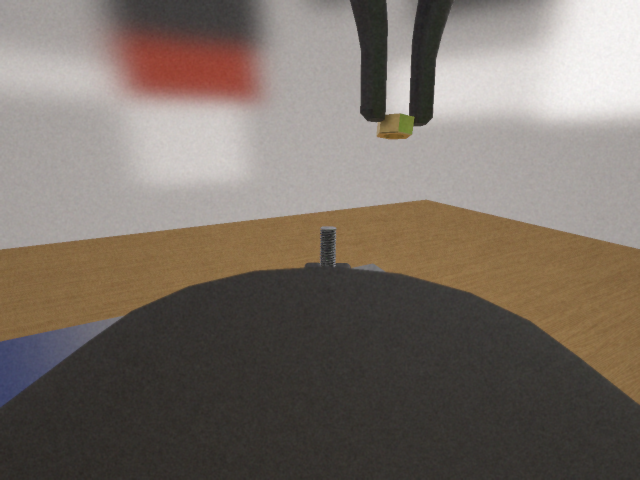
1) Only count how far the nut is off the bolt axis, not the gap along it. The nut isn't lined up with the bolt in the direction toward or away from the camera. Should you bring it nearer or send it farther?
Farther
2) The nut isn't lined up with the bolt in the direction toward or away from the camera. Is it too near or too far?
Too near
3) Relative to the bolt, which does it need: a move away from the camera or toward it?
away
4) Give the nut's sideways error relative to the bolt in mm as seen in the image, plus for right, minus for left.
+20.0 mm
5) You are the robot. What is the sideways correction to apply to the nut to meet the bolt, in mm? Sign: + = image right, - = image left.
-20.0 mm
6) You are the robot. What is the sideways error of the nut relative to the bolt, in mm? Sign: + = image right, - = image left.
+20.0 mm
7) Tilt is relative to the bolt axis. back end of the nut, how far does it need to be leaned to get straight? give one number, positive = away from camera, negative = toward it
-3°
